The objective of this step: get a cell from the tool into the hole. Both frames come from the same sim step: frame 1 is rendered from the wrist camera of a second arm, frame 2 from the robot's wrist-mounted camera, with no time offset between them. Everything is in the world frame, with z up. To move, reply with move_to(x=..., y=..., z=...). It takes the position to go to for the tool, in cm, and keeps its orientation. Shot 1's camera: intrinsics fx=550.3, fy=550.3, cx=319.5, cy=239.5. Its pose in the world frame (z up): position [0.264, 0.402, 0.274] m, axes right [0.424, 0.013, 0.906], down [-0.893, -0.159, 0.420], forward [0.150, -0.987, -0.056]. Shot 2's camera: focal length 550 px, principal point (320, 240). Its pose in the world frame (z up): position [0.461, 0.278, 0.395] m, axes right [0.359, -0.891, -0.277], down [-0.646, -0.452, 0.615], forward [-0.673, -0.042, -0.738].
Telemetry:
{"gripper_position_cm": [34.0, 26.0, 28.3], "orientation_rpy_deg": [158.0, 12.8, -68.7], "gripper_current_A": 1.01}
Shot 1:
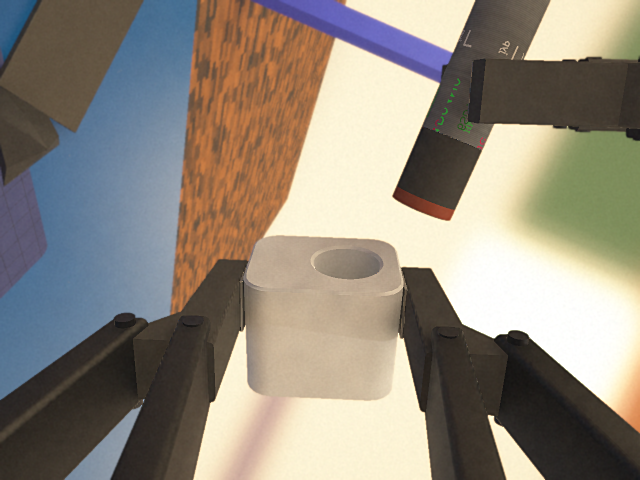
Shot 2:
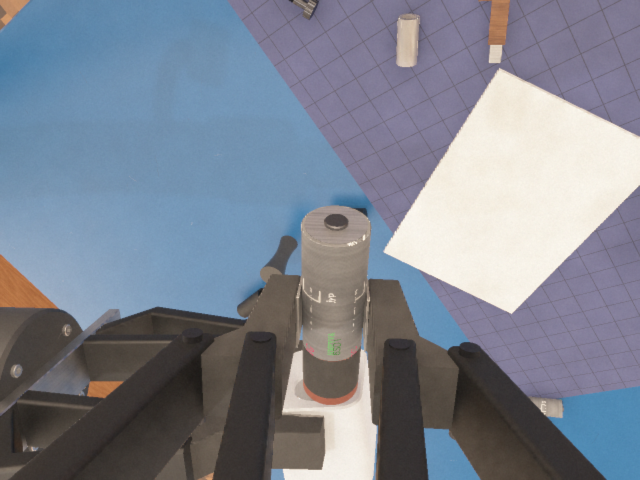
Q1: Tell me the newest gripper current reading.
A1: 1.01 A
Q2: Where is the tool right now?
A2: [34.0, 26.0, 28.3]
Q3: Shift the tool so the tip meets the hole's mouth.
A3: move_to(x=31.7, y=25.9, z=27.0)
